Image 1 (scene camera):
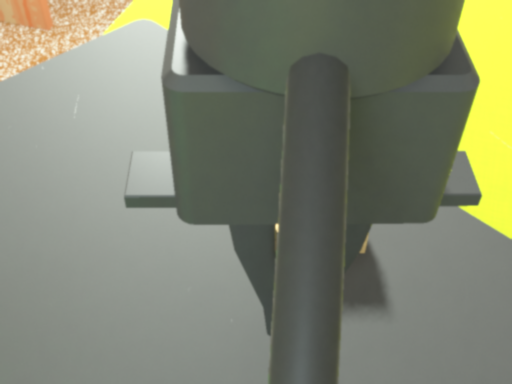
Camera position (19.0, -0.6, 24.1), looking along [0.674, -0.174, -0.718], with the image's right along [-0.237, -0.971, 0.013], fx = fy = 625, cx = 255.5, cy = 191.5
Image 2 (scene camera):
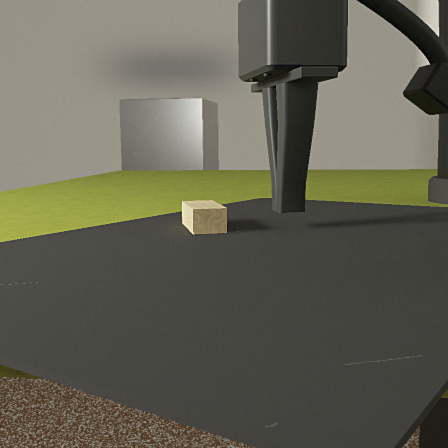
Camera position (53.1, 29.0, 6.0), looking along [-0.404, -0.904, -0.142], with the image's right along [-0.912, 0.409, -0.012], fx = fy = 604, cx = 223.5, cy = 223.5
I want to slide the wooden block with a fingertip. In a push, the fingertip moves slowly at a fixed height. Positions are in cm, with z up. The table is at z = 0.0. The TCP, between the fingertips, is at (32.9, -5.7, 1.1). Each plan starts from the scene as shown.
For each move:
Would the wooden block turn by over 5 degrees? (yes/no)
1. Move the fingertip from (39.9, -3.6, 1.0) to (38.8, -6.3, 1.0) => no
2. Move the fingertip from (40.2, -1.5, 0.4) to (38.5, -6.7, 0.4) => no
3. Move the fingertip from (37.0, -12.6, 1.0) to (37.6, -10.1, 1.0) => no
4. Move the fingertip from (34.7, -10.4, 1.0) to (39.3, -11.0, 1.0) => yes
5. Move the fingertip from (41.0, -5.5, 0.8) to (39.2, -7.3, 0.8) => yes
